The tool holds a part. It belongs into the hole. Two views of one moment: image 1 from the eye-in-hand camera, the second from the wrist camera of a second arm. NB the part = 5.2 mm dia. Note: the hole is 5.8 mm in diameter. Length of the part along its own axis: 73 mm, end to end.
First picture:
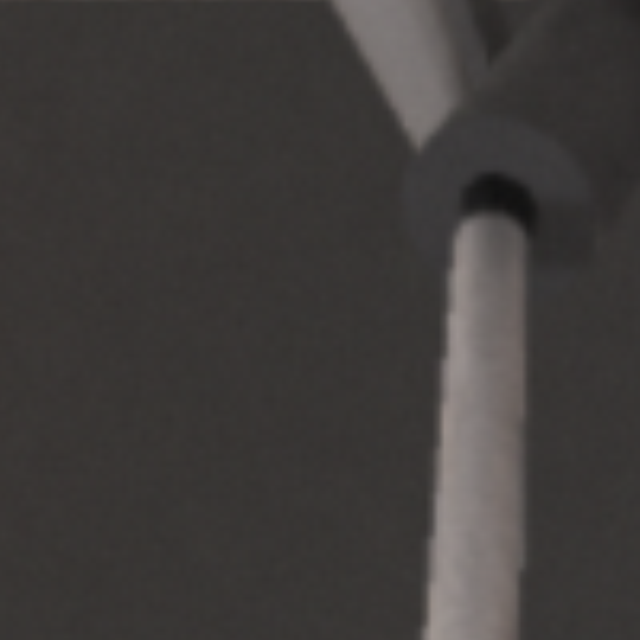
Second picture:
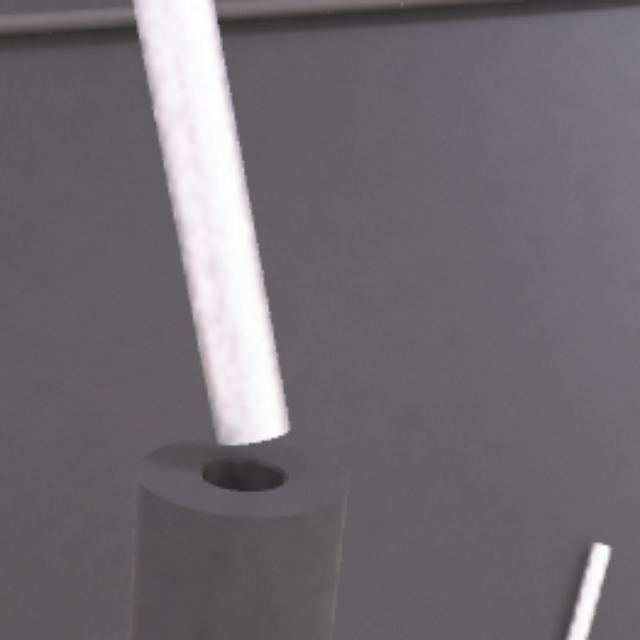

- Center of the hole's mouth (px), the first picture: x=498, y=212
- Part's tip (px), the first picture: x=490, y=246
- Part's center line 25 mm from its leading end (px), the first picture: x=482, y=412
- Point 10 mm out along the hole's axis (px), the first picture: x=456, y=267
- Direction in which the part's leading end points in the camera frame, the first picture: [0.00, -0.53, 0.85]
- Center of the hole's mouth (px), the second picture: x=243, y=474
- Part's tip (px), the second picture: x=253, y=434
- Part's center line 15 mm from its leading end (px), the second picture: x=214, y=222
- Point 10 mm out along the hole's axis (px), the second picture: x=254, y=336
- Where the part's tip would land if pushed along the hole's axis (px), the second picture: x=250, y=467
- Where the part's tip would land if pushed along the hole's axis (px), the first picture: x=500, y=232
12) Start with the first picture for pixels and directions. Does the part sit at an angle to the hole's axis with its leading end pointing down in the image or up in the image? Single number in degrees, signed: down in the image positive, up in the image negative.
-1
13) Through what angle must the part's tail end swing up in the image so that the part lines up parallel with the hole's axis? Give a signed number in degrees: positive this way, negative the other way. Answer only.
1
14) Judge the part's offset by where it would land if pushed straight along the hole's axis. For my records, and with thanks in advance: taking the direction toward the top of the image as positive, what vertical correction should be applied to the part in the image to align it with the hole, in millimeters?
+2 mm
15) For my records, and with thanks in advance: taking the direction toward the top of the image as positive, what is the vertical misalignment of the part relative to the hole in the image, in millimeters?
-2 mm
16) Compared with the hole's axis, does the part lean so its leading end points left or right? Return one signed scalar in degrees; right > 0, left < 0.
-16
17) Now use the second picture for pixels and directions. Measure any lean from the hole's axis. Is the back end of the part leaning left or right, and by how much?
Left, 15°
